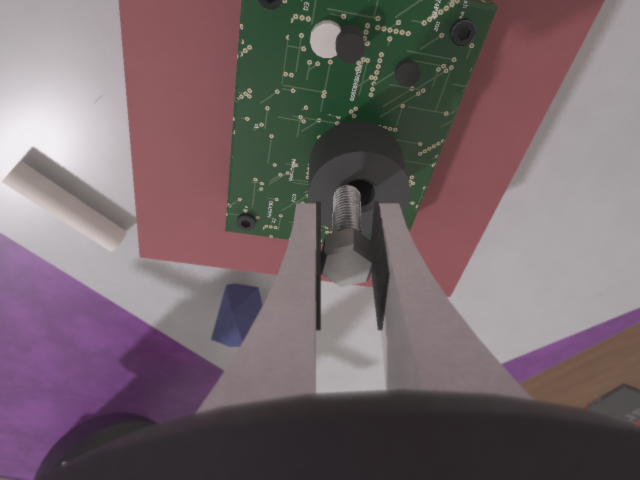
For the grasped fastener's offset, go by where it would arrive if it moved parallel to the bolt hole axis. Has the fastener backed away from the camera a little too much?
No
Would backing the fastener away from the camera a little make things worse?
No
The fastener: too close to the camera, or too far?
Too close
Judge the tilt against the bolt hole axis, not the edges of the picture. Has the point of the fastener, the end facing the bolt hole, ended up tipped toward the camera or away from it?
Away from it
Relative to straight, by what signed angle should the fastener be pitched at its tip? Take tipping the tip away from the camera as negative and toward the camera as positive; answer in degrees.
+2°
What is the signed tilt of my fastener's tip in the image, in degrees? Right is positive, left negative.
2°
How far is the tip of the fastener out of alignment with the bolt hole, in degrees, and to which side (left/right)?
2 degrees, right
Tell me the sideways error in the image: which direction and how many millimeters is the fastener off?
Left, 2.6 mm
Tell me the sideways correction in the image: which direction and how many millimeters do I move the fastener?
Right, 2.6 mm
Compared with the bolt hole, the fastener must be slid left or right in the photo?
Right
